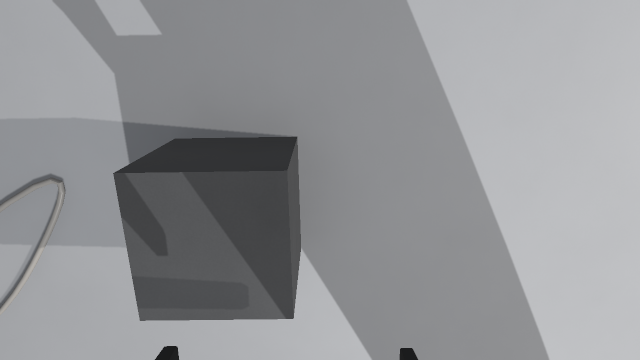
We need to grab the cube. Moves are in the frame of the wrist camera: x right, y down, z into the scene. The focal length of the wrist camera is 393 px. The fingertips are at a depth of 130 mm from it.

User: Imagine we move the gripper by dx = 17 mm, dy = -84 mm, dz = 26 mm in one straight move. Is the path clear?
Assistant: No

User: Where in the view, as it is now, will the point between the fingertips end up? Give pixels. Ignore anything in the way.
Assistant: (337, 116)

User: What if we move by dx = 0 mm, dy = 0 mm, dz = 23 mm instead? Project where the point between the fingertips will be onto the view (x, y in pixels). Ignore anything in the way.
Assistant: (293, 331)

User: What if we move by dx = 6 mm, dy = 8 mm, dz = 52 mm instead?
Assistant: (310, 324)

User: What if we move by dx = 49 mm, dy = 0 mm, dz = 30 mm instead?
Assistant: (415, 325)

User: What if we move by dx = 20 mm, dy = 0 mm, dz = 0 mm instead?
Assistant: (350, 358)

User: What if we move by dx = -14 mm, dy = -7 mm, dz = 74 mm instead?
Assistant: (273, 281)
